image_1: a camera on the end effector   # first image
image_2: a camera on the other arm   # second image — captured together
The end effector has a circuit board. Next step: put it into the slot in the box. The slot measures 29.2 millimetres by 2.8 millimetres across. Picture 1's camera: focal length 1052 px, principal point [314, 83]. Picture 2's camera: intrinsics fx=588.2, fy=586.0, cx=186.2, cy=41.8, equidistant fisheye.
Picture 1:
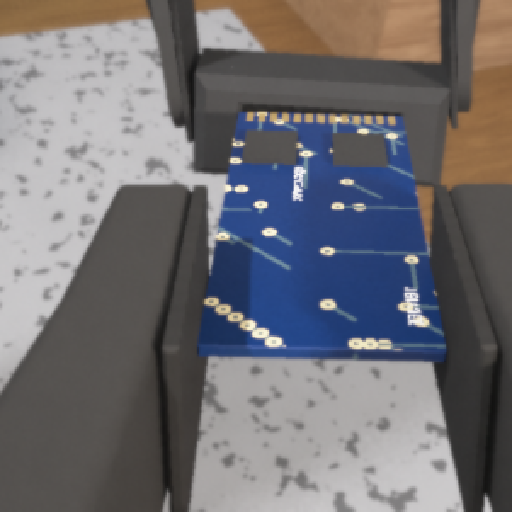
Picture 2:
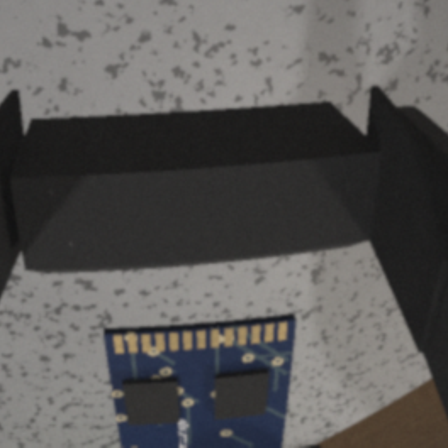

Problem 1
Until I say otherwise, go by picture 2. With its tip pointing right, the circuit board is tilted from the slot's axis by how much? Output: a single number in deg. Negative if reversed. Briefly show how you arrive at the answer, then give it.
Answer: Tip at [200, 325]
20 mm back along its center line: [202, 411]
If it were straight, that would be at [201, 411]
The difference has a component of 0.9 px right
At about 6.14 px/mm, that's 0.9 / 6.14 = 0.1 mm
Its rear end leans asin(0.1 / 20) = 0° that way
Answer: 0
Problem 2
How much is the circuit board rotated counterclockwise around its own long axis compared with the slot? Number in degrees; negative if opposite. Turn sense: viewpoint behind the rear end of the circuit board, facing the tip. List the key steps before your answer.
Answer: Across its tip, its midline runs from [103, 330] to [295, 315]
Matched to the slot, that would run from [103, 332] to [294, 313]
So it's rolled about 2° counterclockwise
Answer: +2
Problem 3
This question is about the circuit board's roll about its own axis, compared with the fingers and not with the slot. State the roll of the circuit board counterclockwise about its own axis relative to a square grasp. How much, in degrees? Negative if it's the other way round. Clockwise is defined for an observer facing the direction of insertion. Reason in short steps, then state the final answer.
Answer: Across its tip, its midline runs from [103, 330] to [295, 315]
Square in the fingers, that would run from [103, 329] to [295, 316]
So it's rolled about 1° clockwise
Answer: -1
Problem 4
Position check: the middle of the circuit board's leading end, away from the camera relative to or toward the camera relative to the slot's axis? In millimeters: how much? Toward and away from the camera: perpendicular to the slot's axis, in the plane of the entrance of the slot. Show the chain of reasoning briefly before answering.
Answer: Picture 2: tip at [200, 325], slot at [196, 248]
Picture 1: tip at [320, 117], slot at [320, 117]
Let g be the gap along the axis, d the offset away from picture 2's camera, and s the offset to the right in picture 2
s ≈ 0.4 mm
In picture 2 it looks 11.5 mm out along the axis: 0.83 g - 0.56 d = 11.5
In picture 1 it looks 0.1 mm out along the axis: 0.4 g + 0.92 d - 0.07 s = 0.1
Solving: g = 10.8 mm, d = -4.6 mm
Answer: 4.6 mm toward
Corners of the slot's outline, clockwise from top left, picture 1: [241, 105], [400, 115], [399, 129], [240, 119]
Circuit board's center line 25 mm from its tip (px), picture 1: [321, 183]
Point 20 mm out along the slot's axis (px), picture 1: [319, 165]
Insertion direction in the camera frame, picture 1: [0.01, -0.37, 0.93]
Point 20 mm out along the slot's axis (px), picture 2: [198, 348]
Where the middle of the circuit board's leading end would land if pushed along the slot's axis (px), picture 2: [200, 267]
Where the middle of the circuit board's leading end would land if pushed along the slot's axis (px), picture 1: [321, 94]
